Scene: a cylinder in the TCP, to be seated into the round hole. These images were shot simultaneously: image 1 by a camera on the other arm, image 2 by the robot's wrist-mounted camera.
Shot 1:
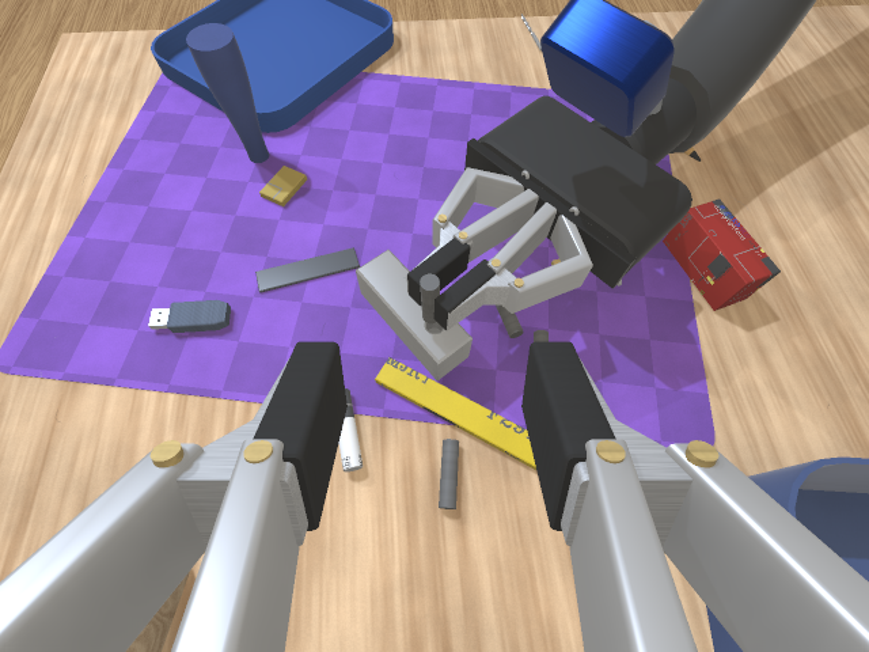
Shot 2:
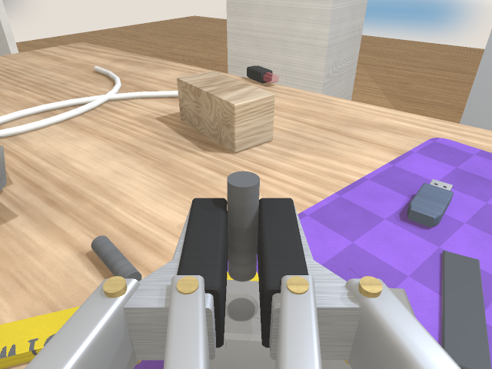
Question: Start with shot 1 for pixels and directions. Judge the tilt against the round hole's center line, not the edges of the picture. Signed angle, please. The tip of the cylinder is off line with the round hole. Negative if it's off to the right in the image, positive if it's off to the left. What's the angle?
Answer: -1.7°

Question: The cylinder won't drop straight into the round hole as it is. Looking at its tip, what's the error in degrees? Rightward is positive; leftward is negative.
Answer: +1.7°

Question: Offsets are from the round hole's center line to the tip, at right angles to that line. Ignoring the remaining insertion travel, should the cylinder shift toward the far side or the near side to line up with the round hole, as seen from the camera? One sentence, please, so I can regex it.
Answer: It should shift toward the far side.

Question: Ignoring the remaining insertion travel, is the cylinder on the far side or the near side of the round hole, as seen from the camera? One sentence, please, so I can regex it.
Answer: It is on the near side.

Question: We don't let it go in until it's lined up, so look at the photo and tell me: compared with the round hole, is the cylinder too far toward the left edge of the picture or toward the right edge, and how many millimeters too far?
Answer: Toward the left edge, 2.3 mm

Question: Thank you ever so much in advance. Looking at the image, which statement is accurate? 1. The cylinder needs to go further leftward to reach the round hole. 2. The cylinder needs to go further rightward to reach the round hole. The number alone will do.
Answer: 2

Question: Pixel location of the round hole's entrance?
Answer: (434, 324)

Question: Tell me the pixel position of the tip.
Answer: (430, 316)

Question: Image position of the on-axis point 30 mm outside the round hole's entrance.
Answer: (436, 297)

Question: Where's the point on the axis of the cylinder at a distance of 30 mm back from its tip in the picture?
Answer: (429, 287)

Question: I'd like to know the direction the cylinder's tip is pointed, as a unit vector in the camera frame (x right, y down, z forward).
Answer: [0.01, 0.43, 0.90]

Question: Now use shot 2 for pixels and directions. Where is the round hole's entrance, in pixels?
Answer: (241, 307)

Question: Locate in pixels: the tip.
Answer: (242, 271)

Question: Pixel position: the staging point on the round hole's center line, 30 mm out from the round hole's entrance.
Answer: (240, 238)

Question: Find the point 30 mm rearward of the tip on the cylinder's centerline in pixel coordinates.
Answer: (243, 192)

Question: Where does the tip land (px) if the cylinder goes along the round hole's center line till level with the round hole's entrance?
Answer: (242, 300)

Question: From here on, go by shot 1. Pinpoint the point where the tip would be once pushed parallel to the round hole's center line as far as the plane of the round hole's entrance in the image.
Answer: (430, 327)
